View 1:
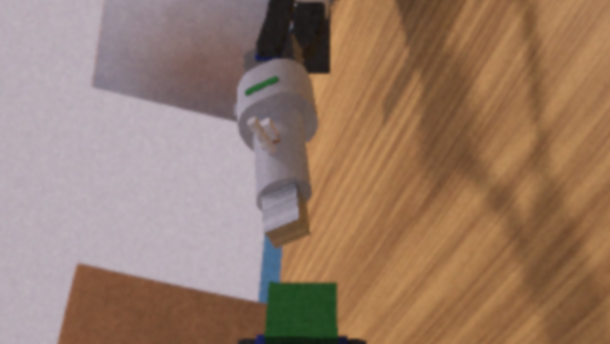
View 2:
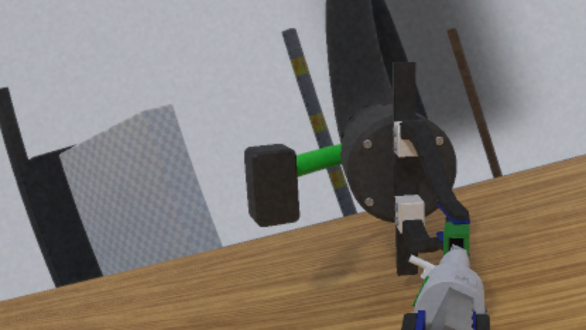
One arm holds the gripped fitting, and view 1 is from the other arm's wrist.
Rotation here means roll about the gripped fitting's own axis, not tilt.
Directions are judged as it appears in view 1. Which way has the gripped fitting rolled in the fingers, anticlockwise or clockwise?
anticlockwise
